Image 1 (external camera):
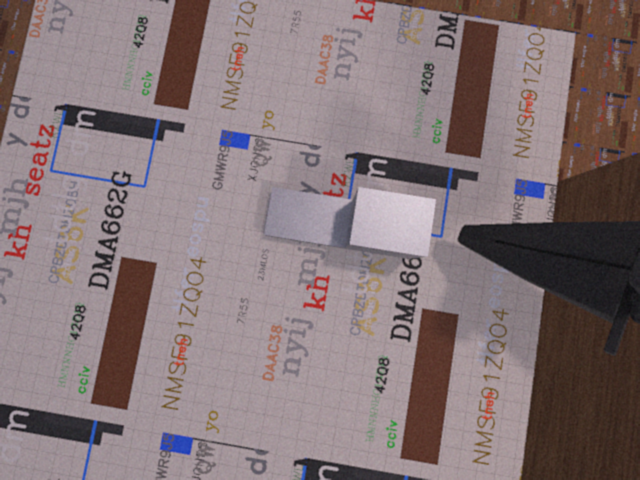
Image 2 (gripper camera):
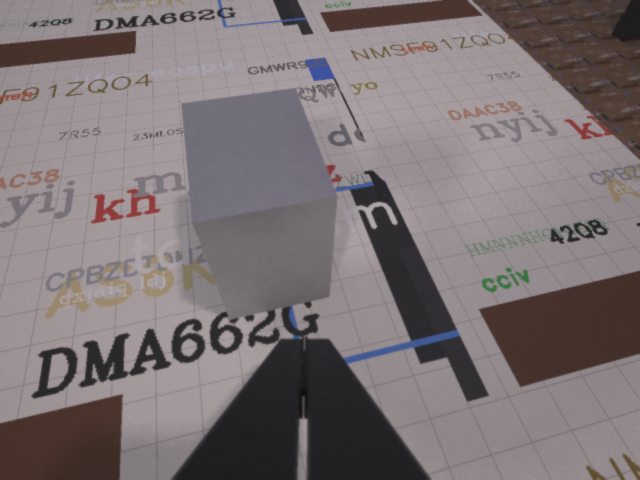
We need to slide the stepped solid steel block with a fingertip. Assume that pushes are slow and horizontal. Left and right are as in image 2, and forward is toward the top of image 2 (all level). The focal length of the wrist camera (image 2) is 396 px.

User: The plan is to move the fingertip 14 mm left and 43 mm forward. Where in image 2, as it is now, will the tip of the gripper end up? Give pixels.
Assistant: [272, 242]

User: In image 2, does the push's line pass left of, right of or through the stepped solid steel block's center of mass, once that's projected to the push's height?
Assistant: Through it

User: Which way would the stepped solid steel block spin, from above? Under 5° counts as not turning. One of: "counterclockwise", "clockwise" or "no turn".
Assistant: no turn
